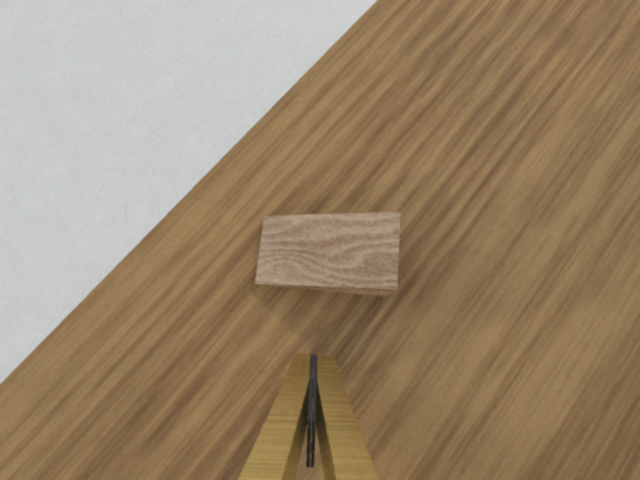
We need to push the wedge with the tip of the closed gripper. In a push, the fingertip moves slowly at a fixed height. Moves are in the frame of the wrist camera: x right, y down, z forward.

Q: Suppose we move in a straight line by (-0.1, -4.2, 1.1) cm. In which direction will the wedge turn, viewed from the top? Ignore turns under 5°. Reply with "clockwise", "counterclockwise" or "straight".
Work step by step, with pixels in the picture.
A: The push goes from (313, 373) to (310, 265).
In the picture, it goes mostly up.
The center of mass is at (341, 253).
The push's line passes left of the center of mass.
Pushing up, left of the center of mass, turns it clockwise.
Answer: clockwise
